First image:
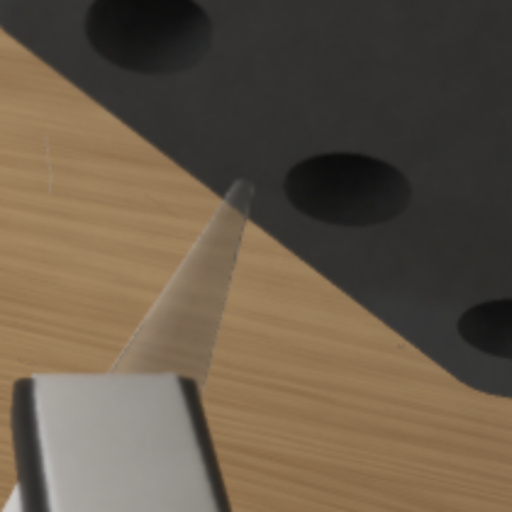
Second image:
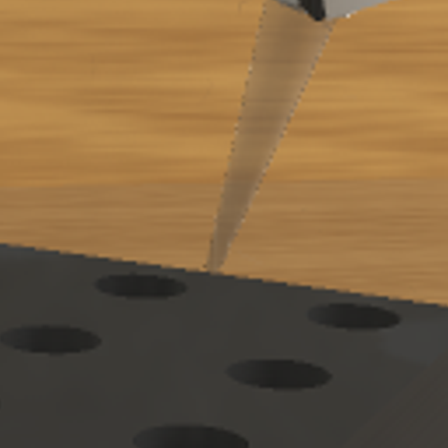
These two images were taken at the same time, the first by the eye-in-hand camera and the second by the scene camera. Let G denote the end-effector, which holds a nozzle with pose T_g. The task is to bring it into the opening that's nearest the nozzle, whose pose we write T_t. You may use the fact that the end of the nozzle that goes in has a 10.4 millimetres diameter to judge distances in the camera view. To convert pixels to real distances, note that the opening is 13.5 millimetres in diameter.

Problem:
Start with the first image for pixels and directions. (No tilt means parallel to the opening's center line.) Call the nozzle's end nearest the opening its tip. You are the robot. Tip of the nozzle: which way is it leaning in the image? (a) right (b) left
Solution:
a
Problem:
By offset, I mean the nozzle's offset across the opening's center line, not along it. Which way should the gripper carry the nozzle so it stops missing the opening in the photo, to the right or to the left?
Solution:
It should carry it to the right.
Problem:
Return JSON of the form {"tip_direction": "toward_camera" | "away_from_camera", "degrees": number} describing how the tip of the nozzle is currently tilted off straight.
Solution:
{"tip_direction": "away_from_camera", "degrees": 16}
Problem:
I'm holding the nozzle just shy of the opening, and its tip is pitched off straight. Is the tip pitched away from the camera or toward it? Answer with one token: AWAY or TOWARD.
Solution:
AWAY
